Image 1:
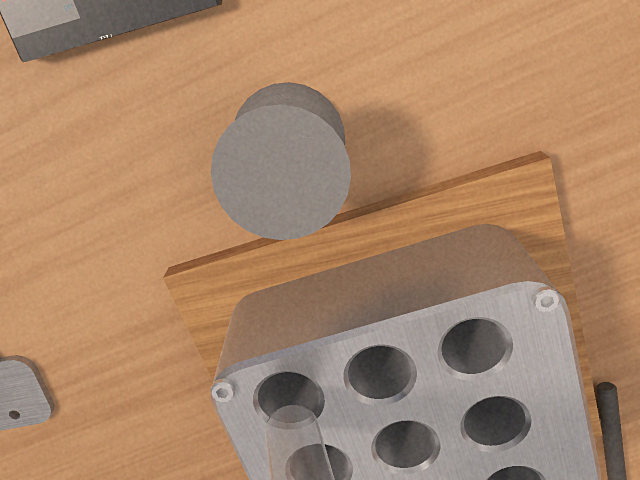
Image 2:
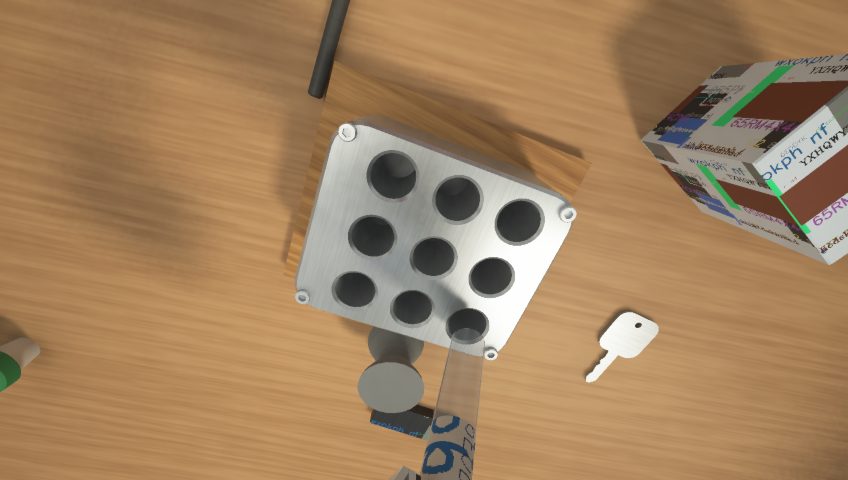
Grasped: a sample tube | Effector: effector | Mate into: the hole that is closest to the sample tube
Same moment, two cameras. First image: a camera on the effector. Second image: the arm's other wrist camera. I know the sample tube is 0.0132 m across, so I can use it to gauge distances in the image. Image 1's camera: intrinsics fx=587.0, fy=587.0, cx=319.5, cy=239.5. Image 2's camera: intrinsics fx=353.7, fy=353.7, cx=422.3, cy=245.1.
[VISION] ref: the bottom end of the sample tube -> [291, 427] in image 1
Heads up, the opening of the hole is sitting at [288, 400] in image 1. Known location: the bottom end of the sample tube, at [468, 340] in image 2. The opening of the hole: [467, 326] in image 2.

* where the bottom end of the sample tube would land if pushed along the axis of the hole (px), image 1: [293, 401]
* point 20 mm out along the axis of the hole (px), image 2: [473, 359]
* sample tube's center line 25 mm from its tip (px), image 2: [460, 388]
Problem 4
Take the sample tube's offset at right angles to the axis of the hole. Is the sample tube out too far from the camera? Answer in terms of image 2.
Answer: No
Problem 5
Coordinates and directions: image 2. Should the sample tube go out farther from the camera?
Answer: Yes
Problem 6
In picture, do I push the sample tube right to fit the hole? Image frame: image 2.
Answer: Yes
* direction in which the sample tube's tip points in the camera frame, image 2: [0.22, -0.40, 0.89]
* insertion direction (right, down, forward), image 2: [0.00, -0.39, 0.92]
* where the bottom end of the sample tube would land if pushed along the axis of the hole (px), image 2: [465, 325]
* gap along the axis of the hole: 10.0 mm
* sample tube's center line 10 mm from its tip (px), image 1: [296, 450]
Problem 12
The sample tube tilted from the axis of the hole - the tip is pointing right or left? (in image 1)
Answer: left
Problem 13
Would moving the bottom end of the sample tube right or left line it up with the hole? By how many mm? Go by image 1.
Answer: 1.1 mm left
